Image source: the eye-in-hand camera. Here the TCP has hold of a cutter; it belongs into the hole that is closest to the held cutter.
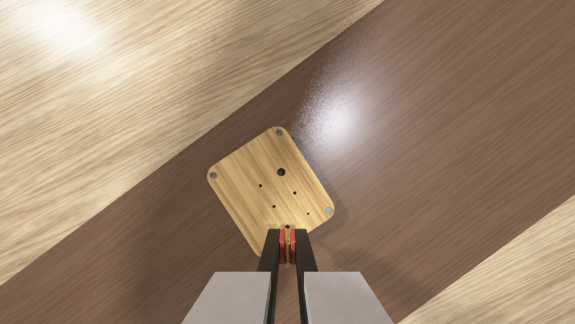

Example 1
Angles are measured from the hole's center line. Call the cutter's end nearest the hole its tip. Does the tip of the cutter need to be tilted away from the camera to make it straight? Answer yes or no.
yes
